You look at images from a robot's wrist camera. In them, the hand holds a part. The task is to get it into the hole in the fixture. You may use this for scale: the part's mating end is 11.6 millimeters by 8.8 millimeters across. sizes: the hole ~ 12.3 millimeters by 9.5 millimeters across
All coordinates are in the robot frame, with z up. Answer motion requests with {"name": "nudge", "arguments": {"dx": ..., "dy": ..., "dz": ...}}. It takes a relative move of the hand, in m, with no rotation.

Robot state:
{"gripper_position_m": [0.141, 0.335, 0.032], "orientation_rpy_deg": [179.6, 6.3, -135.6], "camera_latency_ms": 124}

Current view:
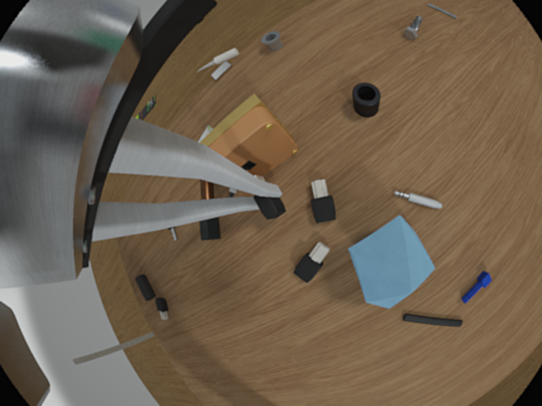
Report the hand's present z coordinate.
0.032
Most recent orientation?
[179.6, 6.3, -135.6]
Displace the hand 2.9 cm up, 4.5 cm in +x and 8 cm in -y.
{"name": "nudge", "arguments": {"dx": 0.045, "dy": -0.080, "dz": 0.029}}
